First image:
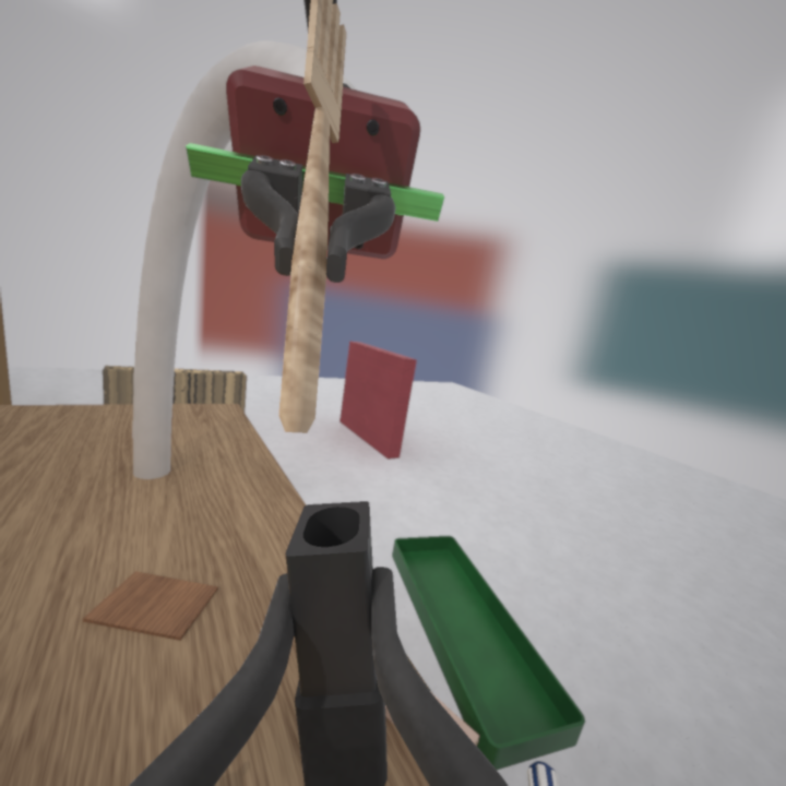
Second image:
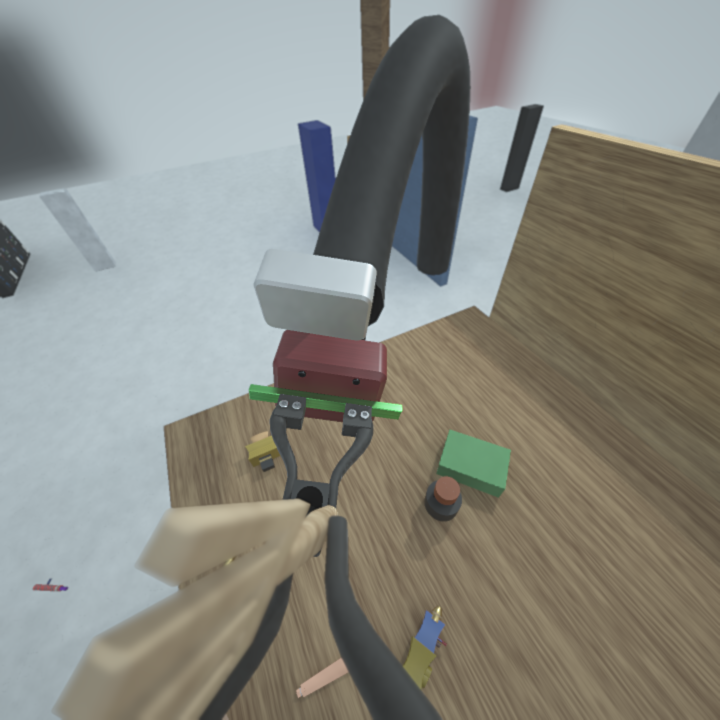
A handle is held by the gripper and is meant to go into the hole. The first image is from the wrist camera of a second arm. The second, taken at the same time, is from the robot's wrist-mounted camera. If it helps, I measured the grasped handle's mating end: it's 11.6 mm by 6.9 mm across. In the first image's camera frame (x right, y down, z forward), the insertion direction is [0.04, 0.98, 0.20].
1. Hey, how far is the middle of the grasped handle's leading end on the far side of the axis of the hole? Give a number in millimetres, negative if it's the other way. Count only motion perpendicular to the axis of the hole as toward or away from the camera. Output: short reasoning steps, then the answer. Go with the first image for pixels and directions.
The first image: leading end at (296, 432), hole at (332, 524)
The second image: leading end at (327, 520), hole at (308, 504)
Let g be the gap along the axis, d the offset away from the first image's camera, and s the offset to the right in the first image
s ≈ -6.7 mm
In the first image it looks 23.4 mm out along the axis: 0.87 g + 0.5 d + 0.02 s = 23.4
In the second image it looks -5.6 mm out along the axis: 0.25 g - 0.96 d - 0.1 s = -5.6
Solving: g = 20.3 mm, d = 11.8 mm
Answer: 11.8
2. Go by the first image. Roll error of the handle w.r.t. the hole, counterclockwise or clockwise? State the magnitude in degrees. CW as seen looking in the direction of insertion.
Clockwise, 17°
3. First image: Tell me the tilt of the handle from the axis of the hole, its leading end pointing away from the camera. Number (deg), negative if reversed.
-16
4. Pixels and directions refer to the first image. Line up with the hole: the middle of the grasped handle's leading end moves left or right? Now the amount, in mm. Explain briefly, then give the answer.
Leading end at (296, 432), hole at (332, 524)
Gap along the axis ≈ 20.4 mm
Pushed straight in, it lands at (303, 505)
Its miss has a component of 27.2 px left
Scale that way ≈ 4.07 px/mm
Offset = 27.2 / 4.07 = 6.7 mm
Answer: Right, 6.7 mm
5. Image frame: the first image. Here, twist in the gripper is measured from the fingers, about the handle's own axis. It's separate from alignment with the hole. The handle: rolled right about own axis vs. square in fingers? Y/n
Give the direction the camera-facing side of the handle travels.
No
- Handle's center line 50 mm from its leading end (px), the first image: (311, 247)
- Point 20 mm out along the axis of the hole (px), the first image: (326, 445)
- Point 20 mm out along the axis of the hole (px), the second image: (309, 491)
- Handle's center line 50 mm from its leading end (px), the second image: (311, 534)
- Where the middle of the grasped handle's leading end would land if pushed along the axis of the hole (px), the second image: (324, 531)
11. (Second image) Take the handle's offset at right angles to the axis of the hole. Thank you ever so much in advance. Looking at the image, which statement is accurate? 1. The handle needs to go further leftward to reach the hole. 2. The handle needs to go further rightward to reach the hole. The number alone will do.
1
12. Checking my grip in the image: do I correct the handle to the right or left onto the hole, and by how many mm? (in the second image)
Left, 8.1 mm
